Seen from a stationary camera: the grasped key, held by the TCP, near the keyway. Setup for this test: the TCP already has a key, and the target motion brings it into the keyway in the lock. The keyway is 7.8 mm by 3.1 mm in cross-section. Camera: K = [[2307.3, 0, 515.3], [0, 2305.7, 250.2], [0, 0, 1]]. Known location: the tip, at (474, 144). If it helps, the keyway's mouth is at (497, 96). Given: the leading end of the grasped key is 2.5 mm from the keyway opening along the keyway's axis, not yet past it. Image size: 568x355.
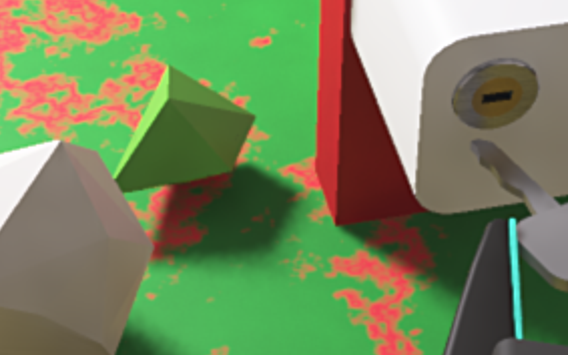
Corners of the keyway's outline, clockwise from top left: (482, 94), (512, 90), (511, 99), (481, 103)
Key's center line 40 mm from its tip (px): (563, 228)
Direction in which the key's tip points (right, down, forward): [-0.55, -0.54, 0.64]
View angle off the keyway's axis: 46 degrees
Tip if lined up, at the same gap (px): (500, 103)
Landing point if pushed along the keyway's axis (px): (471, 137)

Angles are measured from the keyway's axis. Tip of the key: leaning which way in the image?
Left

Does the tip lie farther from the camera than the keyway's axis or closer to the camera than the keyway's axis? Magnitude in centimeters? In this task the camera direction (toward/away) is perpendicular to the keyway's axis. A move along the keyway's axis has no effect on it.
Farther, 0.96 cm

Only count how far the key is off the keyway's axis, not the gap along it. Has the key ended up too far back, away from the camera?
Yes

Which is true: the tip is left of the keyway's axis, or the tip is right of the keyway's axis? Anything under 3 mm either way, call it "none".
Left
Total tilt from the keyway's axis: 17 degrees
